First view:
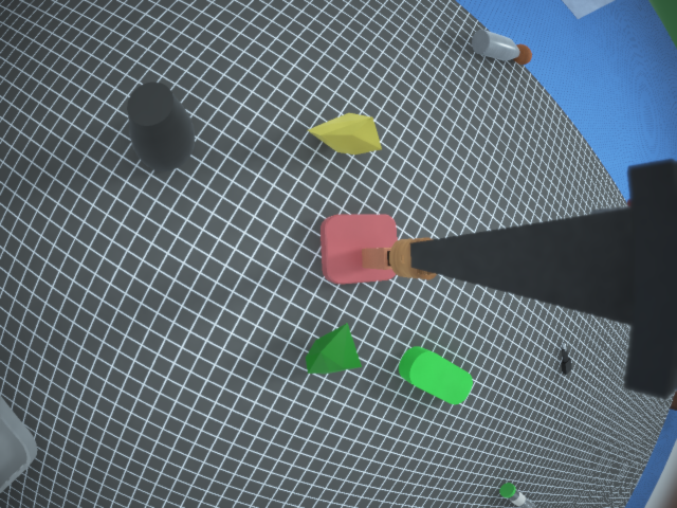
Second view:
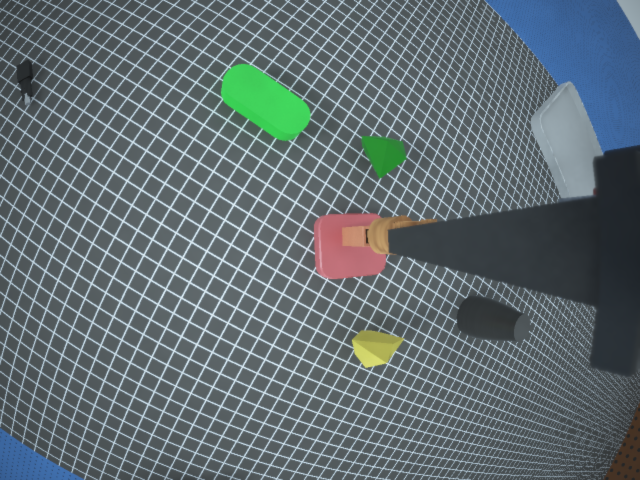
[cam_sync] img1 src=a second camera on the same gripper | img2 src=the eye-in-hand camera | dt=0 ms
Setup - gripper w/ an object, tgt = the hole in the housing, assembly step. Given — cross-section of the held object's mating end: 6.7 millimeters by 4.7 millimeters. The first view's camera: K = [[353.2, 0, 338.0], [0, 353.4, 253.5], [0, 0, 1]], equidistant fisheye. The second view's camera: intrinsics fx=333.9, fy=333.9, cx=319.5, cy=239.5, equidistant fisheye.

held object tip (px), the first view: (393, 257)
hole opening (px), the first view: (392, 258)
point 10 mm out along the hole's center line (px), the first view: (401, 258)
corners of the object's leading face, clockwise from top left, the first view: (388, 251), (396, 251), (397, 264), (389, 264)
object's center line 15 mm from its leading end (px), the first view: (407, 258)
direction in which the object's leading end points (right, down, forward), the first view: [-0.33, 0.00, 0.94]
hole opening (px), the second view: (370, 235)
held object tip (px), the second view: (371, 236)
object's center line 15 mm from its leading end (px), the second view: (384, 235)
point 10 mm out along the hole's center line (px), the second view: (379, 235)
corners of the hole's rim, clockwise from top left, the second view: (365, 229), (374, 228), (375, 242), (366, 243)
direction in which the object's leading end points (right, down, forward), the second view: [-0.33, 0.00, 0.94]
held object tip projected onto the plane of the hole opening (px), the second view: (370, 236)
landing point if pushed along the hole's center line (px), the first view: (392, 257)
